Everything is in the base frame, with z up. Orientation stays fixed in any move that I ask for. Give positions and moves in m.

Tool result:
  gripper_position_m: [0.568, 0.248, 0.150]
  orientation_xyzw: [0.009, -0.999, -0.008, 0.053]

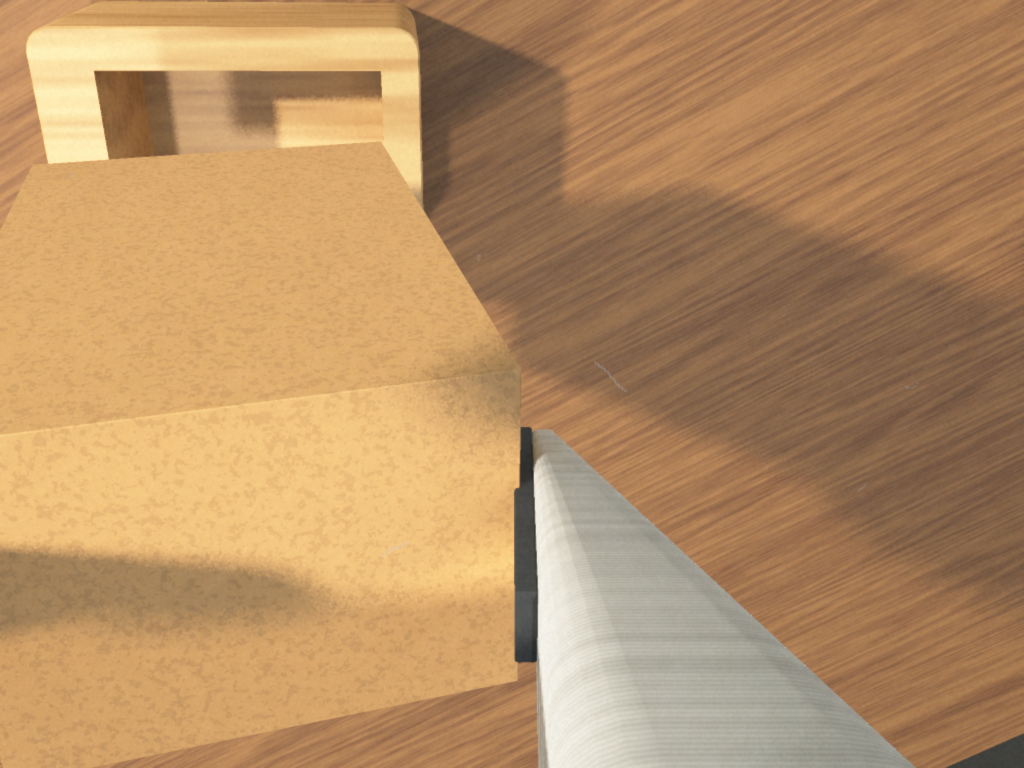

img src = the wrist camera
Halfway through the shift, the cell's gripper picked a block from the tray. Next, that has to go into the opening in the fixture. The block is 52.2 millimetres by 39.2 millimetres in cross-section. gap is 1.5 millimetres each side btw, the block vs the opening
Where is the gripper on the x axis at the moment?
0.568 m
